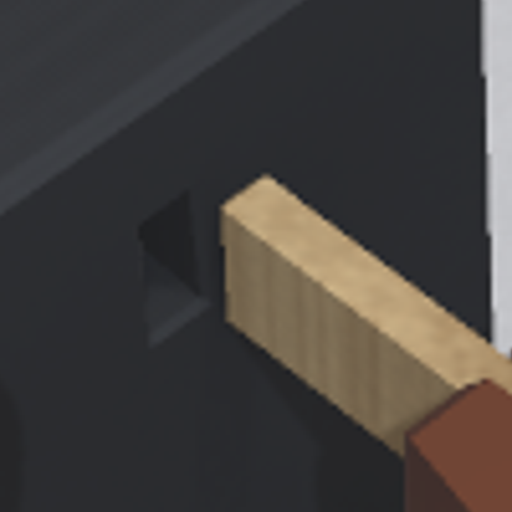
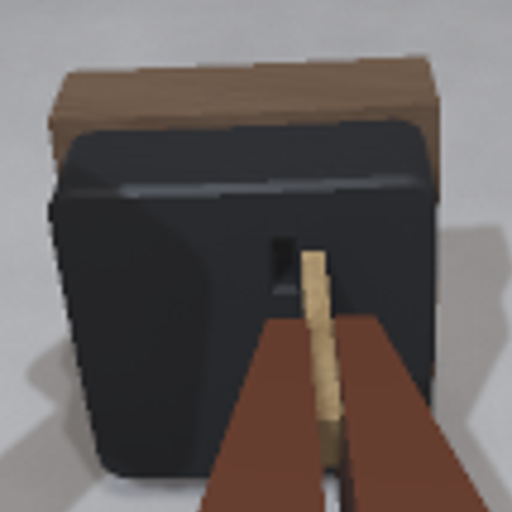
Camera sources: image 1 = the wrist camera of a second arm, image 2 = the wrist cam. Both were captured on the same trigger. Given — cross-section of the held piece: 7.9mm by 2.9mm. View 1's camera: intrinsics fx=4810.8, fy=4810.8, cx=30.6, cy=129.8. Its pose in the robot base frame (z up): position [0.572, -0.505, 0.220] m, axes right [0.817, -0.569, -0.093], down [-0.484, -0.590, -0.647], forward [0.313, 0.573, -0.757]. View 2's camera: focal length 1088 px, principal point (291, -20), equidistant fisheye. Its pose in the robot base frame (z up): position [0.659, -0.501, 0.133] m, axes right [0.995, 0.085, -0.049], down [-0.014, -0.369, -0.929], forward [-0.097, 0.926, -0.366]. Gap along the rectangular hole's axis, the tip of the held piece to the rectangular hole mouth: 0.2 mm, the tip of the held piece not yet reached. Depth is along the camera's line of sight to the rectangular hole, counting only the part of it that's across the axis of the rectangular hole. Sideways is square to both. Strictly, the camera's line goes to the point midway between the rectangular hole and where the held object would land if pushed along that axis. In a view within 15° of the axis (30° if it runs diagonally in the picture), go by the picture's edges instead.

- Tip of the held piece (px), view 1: (240, 243)
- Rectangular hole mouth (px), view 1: (175, 265)
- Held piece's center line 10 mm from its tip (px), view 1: (391, 360)
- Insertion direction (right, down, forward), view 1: [-0.64, -0.54, 0.54]
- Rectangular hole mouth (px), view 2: (283, 265)
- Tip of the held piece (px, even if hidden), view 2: (312, 273)
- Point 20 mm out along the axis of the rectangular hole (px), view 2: (283, 366)
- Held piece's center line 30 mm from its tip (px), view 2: (327, 432)
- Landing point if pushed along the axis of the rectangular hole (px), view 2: (312, 272)
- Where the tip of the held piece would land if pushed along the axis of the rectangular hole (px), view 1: (237, 241)
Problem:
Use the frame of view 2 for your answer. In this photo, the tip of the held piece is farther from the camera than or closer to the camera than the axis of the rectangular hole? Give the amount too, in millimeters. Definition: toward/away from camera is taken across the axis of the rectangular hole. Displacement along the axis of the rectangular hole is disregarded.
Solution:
Farther, 1 mm
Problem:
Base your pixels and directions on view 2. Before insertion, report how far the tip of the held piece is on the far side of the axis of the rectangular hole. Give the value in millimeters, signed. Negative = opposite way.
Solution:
1
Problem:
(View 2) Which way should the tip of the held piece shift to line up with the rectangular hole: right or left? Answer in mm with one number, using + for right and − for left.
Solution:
-4
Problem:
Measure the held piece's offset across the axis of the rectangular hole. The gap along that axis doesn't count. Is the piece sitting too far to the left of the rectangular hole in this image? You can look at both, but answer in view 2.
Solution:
No
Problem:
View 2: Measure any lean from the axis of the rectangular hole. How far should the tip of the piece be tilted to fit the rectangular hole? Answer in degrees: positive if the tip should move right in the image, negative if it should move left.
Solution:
+2.0°
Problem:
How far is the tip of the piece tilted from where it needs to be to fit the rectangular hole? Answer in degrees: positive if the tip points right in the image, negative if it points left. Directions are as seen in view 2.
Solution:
-2.0°
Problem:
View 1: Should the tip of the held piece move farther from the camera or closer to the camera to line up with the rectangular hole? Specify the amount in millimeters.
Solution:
Closer, 3 mm
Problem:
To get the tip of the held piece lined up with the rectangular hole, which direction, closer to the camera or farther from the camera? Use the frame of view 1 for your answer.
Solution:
Closer
